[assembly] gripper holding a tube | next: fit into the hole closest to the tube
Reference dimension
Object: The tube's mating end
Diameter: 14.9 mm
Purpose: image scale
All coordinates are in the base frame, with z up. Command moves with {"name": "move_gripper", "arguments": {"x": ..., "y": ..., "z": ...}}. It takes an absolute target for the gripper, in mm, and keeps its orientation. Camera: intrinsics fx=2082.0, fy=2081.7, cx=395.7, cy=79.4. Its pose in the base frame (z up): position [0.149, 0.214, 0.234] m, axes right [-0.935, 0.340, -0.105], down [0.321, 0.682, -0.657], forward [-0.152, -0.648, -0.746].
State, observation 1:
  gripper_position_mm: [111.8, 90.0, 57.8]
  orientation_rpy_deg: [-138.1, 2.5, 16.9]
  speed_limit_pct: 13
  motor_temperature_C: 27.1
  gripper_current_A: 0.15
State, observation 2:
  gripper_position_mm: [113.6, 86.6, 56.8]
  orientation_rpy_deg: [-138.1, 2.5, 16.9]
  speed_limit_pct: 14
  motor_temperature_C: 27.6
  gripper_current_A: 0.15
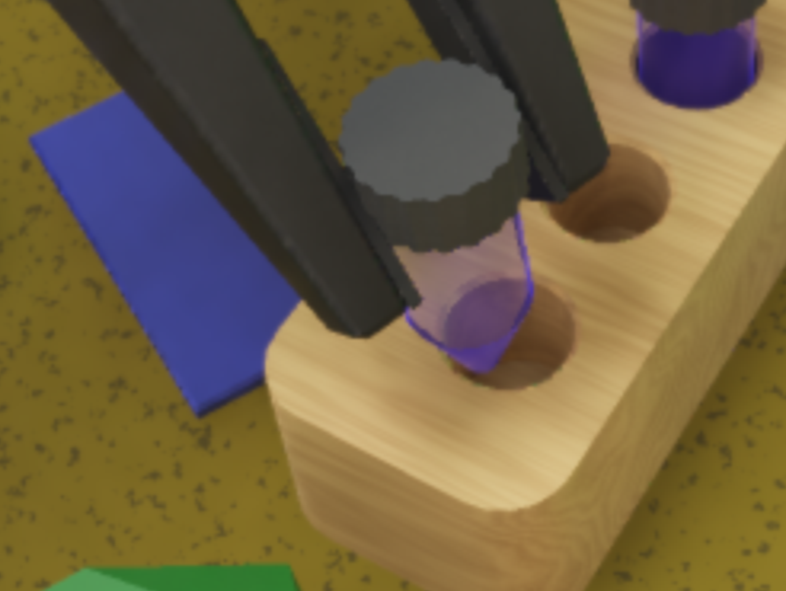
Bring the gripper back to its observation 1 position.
{"name": "move_gripper", "arguments": {"x": 111.8, "y": 90.0, "z": 57.8}}
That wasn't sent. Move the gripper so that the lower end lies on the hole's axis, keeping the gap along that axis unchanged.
{"name": "move_gripper", "arguments": {"x": 108.8, "y": 82.6, "z": 56.8}}
